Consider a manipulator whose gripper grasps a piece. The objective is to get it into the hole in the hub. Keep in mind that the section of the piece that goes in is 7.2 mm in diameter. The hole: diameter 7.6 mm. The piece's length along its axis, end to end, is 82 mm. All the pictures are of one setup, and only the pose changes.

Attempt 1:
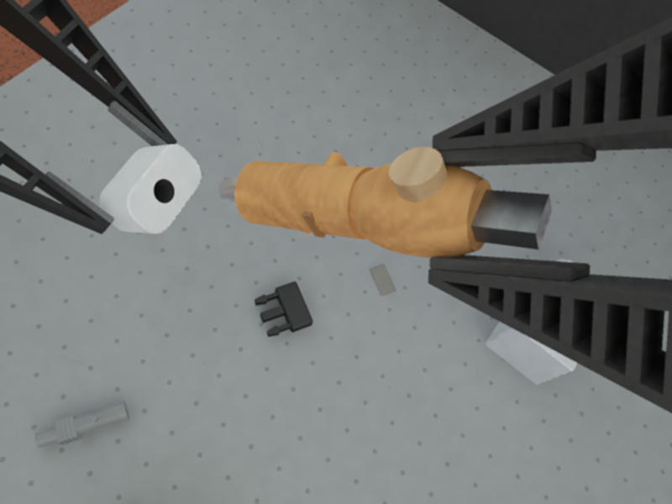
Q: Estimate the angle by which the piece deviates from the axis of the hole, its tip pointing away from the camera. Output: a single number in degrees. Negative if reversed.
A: -3.0

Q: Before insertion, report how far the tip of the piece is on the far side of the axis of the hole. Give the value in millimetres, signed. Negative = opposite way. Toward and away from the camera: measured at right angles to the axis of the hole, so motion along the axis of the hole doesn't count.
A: 0.0
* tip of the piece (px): x=228, y=189
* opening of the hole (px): x=164, y=191
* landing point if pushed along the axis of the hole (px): x=164, y=190

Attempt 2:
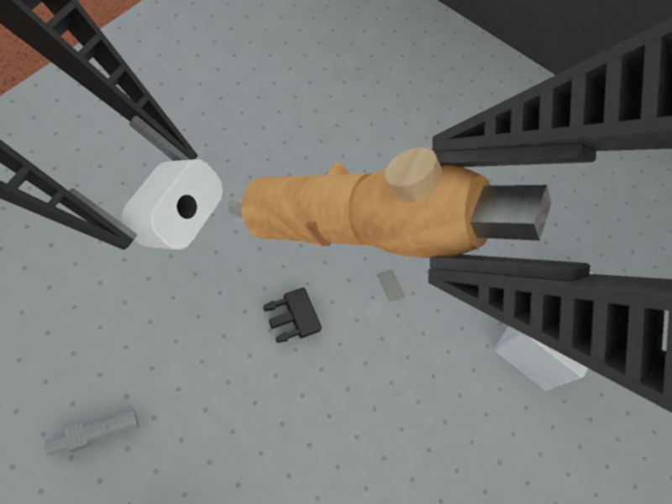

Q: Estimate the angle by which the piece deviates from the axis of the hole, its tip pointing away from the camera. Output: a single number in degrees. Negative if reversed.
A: 0.0

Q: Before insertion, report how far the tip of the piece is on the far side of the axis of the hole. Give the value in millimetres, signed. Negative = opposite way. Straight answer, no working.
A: 0.0
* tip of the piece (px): x=237, y=207
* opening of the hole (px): x=187, y=206
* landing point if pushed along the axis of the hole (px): x=187, y=206

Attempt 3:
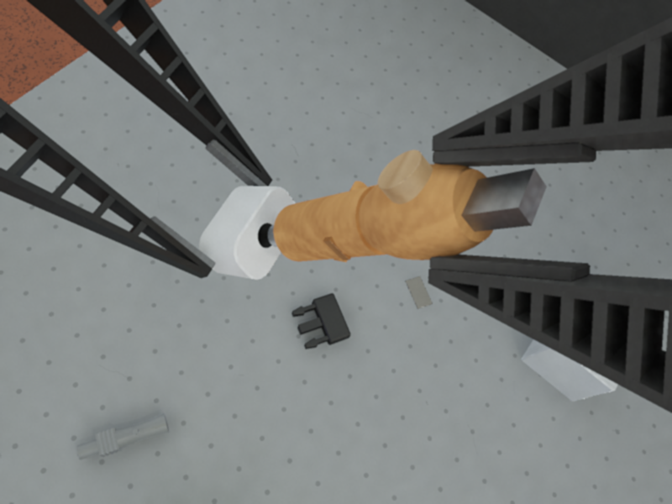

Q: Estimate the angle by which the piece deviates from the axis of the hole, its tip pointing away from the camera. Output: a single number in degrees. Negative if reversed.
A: 13.4

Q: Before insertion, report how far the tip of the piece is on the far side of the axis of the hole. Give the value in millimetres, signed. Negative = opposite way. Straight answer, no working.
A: 1.9
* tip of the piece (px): x=277, y=235
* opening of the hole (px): x=266, y=235
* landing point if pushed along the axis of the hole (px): x=271, y=235

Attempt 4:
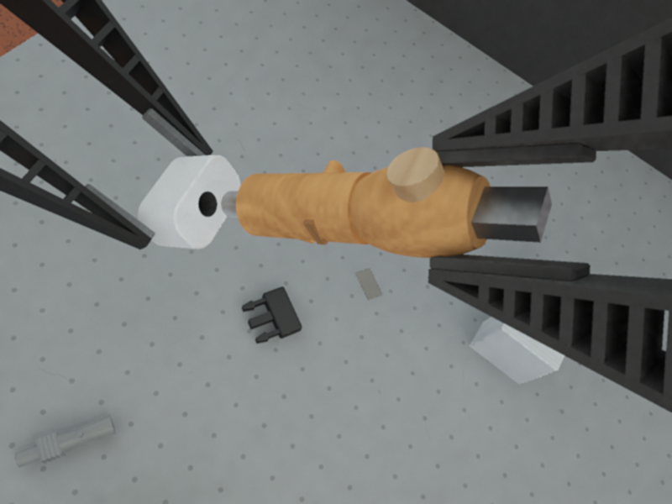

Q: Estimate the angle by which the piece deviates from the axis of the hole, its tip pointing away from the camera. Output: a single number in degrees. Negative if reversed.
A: 2.6

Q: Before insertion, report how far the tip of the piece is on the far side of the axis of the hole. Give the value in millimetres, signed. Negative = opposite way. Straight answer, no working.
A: -3.6
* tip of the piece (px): x=230, y=204
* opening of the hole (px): x=207, y=204
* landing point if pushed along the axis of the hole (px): x=198, y=203
